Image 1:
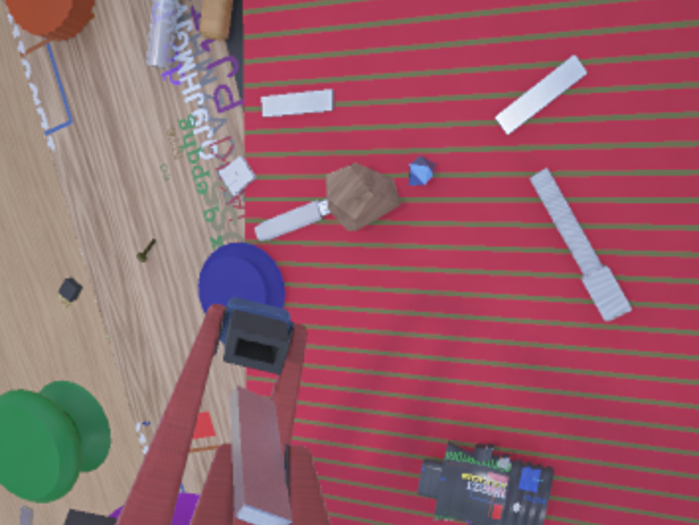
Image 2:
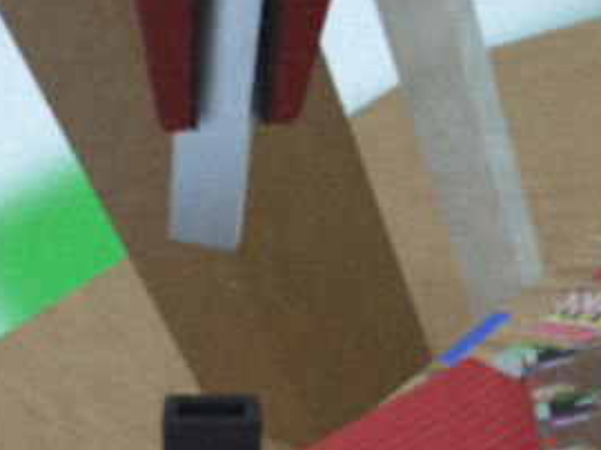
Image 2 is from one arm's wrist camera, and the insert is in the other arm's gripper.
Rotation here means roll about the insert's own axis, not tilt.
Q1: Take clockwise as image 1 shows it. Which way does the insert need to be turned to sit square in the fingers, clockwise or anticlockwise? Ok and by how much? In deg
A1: 28.2° anticlockwise

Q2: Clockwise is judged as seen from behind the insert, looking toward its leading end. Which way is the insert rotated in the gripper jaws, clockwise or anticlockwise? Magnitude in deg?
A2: 28.2° clockwise
